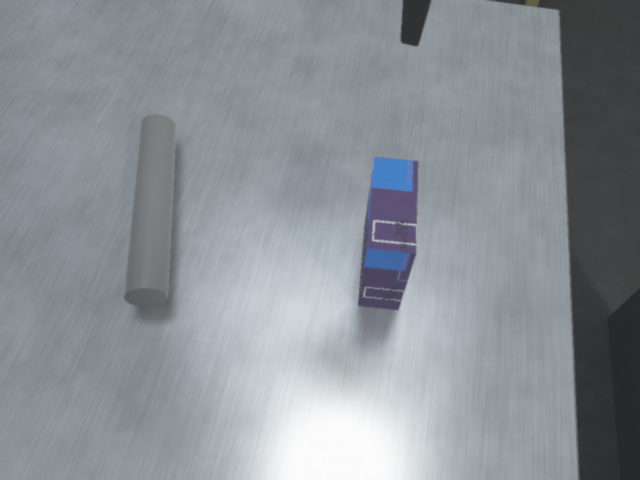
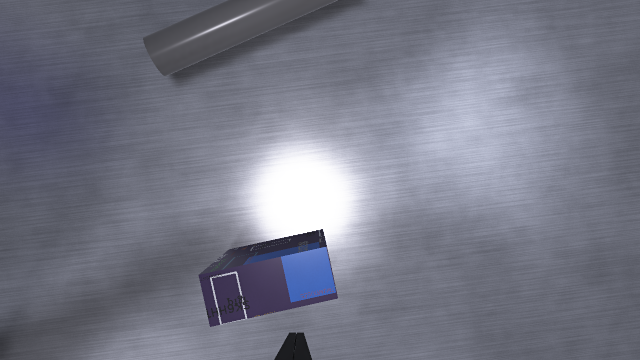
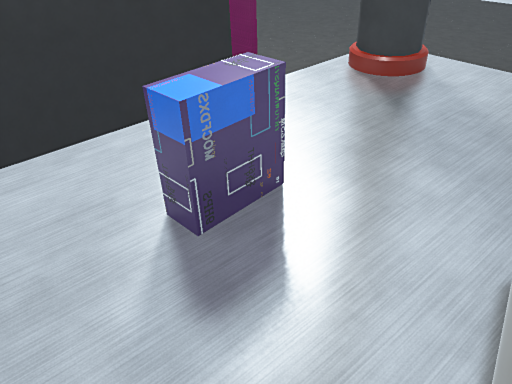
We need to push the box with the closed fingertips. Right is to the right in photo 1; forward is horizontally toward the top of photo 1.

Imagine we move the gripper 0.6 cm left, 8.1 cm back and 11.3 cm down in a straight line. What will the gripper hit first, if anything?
Nothing
